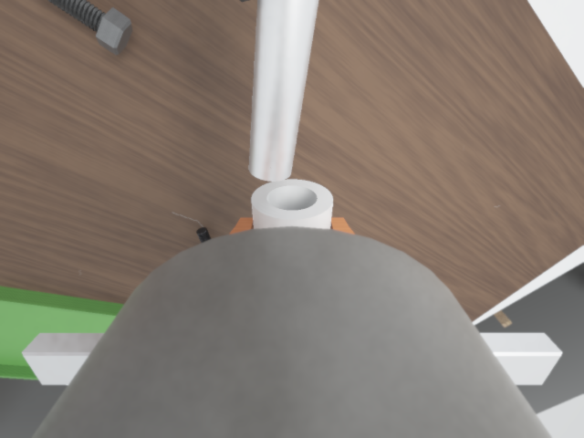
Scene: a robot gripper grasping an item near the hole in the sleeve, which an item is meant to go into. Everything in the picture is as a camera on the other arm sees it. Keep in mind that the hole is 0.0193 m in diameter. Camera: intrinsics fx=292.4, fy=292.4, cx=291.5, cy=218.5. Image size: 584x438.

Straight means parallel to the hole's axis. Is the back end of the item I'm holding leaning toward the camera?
Yes.
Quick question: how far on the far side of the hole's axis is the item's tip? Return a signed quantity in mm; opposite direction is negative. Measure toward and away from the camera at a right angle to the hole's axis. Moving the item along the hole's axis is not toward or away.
+1.1
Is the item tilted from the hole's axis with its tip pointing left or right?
left
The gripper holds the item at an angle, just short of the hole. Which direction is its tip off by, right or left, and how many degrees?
Left, 8 degrees
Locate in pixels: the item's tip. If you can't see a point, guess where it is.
[270, 169]
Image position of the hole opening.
[292, 197]
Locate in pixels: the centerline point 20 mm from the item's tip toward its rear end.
[275, 115]
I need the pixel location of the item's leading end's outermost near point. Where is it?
[269, 181]
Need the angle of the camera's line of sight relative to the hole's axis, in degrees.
61 deg
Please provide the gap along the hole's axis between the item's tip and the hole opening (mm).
11.0 mm
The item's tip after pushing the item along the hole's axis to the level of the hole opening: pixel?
[271, 196]
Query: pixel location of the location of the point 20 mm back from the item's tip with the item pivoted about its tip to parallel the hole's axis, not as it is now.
[267, 112]
